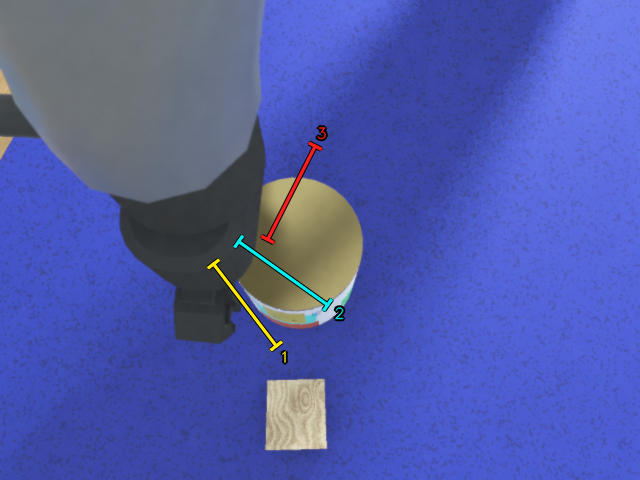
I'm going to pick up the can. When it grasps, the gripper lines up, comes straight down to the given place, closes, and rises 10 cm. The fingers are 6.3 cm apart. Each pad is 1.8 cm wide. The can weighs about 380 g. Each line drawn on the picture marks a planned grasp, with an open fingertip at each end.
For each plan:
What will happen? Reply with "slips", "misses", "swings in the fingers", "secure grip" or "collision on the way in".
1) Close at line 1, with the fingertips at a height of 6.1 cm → slips
